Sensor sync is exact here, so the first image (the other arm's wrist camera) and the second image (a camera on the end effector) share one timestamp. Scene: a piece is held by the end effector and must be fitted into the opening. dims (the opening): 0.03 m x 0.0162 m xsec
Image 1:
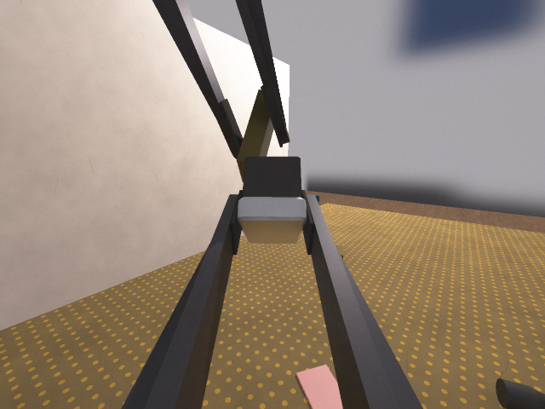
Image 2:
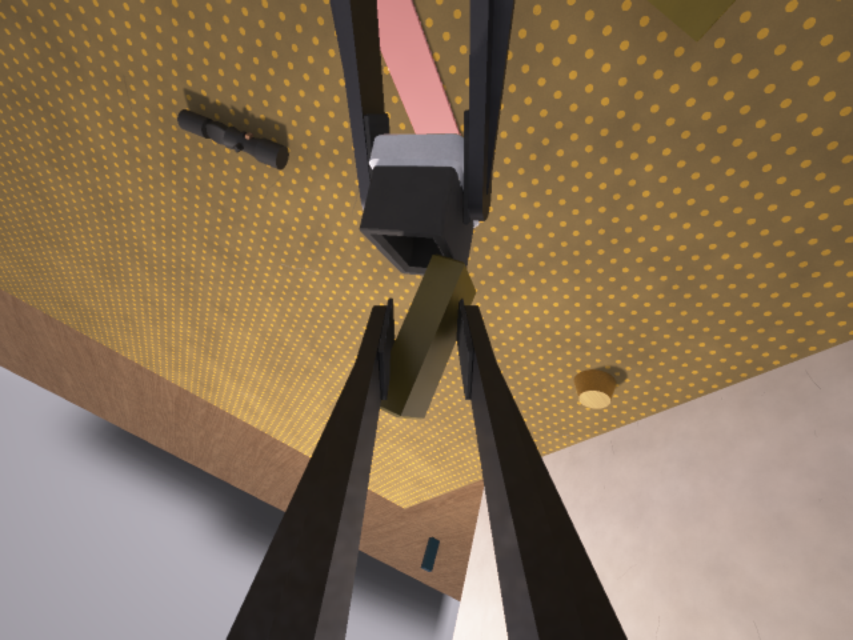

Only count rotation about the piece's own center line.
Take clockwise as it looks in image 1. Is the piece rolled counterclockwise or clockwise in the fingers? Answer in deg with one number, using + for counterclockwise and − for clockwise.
-16
